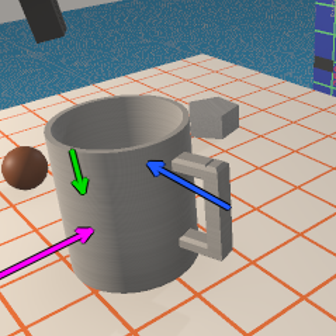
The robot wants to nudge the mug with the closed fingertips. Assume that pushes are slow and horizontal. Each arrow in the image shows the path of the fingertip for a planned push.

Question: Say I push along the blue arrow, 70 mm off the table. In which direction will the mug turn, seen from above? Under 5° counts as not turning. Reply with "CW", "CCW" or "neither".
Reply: neither
